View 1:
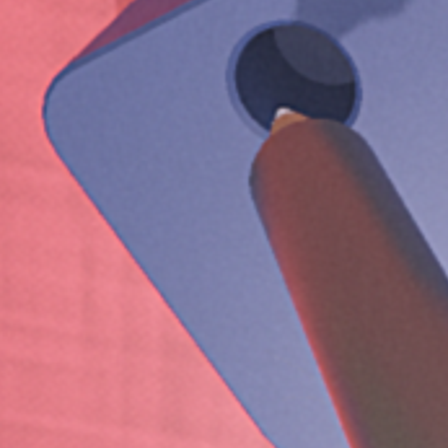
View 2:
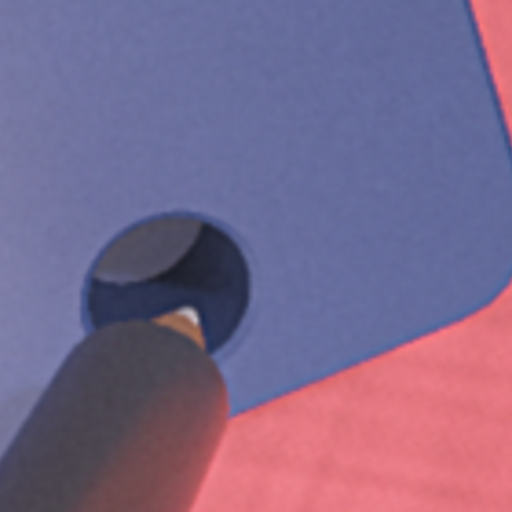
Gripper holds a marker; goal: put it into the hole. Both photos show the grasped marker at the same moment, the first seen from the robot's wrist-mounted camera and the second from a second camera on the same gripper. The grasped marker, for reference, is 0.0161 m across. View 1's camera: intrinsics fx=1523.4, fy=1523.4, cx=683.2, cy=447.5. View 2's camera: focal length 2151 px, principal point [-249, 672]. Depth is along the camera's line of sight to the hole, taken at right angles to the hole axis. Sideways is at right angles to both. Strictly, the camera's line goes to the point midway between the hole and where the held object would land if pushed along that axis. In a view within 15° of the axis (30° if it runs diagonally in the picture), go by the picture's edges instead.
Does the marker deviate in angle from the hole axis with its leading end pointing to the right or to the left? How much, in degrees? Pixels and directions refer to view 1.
left, 18°

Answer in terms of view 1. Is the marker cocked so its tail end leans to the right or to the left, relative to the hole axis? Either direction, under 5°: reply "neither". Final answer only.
right

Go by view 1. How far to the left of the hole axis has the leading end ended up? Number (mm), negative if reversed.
-0.6

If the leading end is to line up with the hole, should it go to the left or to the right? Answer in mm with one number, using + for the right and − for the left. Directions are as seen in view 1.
-0.6
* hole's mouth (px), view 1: [294, 86]
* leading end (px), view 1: [282, 114]
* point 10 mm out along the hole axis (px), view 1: [279, 111]
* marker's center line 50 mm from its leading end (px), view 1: [358, 269]
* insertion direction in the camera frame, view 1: [-0.01, -0.53, 0.85]
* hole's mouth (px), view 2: [171, 299]
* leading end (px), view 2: [187, 316]
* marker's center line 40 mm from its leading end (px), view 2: [103, 473]
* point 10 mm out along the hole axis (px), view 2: [189, 336]
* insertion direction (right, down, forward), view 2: [-0.01, -0.52, 0.85]
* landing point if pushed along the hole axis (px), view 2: [173, 287]
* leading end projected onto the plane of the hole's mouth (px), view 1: [294, 95]

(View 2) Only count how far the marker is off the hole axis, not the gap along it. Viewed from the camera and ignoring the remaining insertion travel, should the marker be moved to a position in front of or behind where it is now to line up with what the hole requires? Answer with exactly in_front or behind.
behind
